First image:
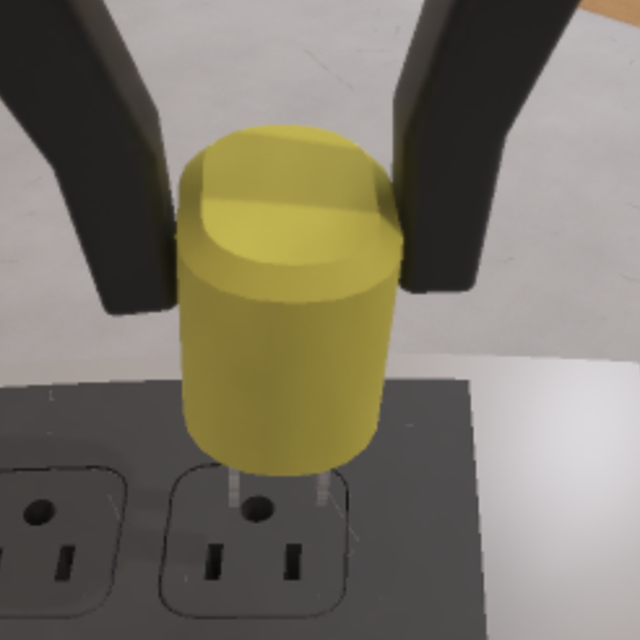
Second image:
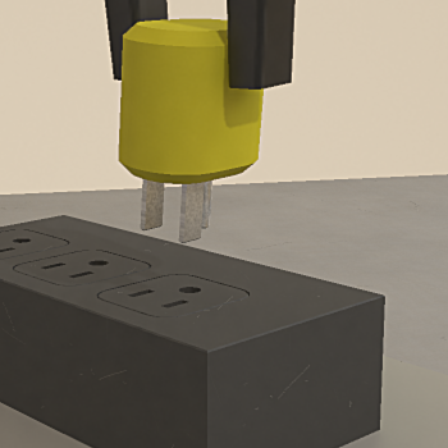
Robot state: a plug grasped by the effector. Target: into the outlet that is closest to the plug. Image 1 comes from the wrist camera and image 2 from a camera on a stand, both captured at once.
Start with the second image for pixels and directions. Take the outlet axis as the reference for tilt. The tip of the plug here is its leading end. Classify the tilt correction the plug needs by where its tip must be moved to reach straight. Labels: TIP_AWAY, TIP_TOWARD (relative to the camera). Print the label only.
TIP_TOWARD

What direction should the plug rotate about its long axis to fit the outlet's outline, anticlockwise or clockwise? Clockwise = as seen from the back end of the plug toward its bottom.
Clockwise

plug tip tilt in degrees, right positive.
-4

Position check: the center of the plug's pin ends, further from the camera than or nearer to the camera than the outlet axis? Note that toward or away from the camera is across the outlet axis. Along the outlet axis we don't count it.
Nearer

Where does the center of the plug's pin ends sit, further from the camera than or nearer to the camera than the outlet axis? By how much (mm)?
Nearer, 3.2 mm

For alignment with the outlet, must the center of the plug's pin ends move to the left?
Yes

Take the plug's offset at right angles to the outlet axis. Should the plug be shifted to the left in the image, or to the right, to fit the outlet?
It should be shifted to the left.
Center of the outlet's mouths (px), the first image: [255, 536]
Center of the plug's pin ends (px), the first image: [275, 466]
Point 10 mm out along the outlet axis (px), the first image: [250, 497]
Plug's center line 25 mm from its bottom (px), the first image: [281, 342]
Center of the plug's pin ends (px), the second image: [184, 230]
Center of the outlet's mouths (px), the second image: [172, 294]
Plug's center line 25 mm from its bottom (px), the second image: [190, 130]
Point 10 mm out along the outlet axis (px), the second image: [172, 256]
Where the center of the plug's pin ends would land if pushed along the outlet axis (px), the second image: [184, 298]
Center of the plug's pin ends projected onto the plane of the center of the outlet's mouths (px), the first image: [282, 536]

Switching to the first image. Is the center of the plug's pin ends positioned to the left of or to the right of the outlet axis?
Right

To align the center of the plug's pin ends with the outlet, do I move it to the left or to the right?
Left
